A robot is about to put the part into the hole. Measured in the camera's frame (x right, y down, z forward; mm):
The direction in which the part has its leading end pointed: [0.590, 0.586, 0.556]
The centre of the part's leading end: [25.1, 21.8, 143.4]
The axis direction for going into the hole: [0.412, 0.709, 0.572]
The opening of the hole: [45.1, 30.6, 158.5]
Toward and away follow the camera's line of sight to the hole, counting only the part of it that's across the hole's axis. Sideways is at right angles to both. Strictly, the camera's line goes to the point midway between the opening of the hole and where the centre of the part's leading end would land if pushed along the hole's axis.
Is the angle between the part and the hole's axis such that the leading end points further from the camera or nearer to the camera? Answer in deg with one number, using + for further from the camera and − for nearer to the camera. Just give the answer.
2

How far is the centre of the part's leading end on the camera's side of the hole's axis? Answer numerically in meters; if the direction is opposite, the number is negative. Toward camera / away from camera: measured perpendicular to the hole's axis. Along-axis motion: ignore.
0.0044

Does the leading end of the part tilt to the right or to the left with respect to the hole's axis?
Right

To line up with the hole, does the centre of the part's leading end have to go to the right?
Yes
